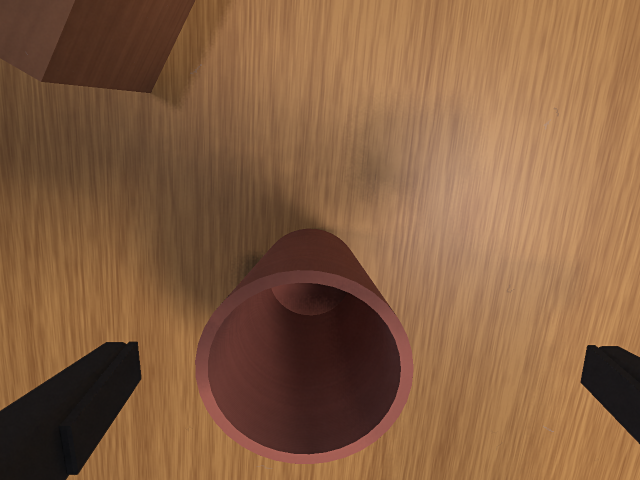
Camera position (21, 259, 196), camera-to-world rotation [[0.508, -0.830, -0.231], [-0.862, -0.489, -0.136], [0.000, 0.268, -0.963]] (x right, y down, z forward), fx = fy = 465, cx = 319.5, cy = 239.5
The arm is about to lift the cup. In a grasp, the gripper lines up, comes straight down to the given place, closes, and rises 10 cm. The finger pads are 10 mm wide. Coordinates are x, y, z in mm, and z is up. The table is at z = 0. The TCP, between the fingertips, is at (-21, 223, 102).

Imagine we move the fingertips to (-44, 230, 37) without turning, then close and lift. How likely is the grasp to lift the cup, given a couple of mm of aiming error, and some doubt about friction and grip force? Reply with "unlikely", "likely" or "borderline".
likely

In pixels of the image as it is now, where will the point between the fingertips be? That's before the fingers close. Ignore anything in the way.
(296, 308)

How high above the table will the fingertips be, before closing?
37 mm

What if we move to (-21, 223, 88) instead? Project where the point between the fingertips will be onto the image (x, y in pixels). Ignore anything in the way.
(357, 334)

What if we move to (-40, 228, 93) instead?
(300, 391)
